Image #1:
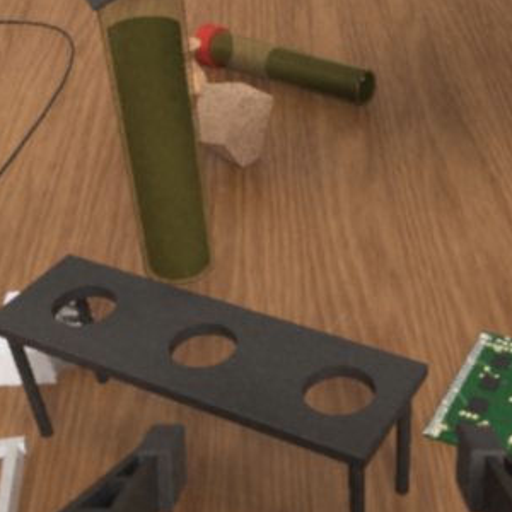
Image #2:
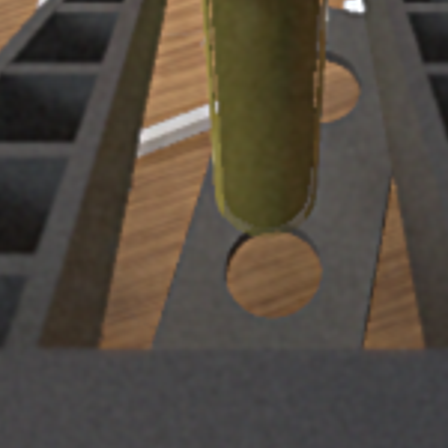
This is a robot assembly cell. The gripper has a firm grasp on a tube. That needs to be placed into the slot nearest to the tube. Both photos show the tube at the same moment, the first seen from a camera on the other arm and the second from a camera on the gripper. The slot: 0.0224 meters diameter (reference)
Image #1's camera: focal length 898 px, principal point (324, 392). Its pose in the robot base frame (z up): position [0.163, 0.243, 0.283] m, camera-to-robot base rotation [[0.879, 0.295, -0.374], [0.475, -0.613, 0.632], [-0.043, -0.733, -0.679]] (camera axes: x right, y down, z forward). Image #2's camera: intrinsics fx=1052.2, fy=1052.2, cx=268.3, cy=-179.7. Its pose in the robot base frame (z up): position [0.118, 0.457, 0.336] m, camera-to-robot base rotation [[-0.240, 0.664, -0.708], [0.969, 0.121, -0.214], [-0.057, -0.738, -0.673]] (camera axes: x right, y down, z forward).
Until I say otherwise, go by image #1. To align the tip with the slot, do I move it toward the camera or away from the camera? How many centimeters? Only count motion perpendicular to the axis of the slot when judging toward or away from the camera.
toward, 0.14 cm
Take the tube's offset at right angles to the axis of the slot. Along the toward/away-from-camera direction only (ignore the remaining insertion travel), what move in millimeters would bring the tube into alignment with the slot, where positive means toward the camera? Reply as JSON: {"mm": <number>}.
{"mm": 1.4}
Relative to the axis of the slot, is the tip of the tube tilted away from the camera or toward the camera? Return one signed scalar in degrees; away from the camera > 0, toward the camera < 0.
-3
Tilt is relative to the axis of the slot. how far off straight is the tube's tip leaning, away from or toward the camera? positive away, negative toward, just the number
-3°
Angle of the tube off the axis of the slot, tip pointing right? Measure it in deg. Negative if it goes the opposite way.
-1
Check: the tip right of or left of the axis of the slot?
left
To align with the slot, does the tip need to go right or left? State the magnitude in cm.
right, 0.28 cm
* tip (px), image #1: (180, 267)
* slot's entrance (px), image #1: (203, 344)
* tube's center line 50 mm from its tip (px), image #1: (156, 107)
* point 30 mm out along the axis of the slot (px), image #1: (189, 268)
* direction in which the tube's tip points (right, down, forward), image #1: [0.03, 0.77, 0.64]
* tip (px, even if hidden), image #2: (266, 190)
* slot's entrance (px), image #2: (273, 268)
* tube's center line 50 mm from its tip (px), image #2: (265, 51)
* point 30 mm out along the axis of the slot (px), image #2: (265, 204)
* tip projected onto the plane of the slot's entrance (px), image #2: (273, 255)
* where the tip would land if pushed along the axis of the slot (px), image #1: (194, 343)
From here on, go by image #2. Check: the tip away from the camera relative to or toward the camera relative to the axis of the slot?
away
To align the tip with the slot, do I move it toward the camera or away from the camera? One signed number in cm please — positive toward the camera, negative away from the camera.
0.31
